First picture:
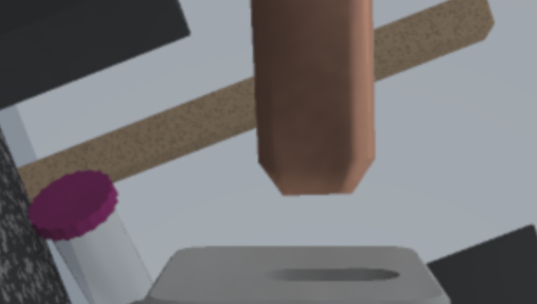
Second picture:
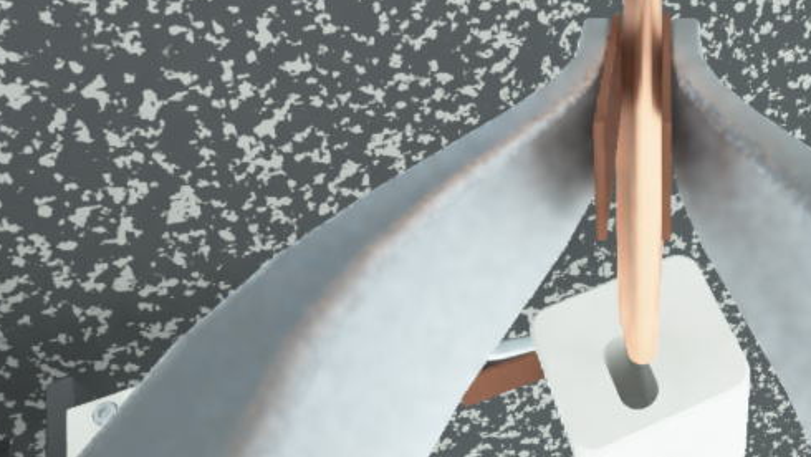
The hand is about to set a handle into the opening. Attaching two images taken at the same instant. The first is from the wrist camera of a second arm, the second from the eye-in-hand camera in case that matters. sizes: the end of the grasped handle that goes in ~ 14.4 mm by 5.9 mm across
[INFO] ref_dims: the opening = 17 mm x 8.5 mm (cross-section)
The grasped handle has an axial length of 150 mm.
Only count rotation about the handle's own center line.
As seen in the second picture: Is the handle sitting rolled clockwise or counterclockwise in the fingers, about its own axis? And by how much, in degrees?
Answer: Counterclockwise, 15.0°
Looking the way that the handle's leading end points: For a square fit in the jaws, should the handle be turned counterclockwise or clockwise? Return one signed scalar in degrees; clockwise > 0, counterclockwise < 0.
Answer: 15.0
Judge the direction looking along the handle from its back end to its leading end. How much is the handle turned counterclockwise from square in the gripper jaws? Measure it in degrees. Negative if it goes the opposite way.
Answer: 15.0
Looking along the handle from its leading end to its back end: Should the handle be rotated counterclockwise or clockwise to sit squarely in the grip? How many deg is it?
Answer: Counterclockwise, 15.0°
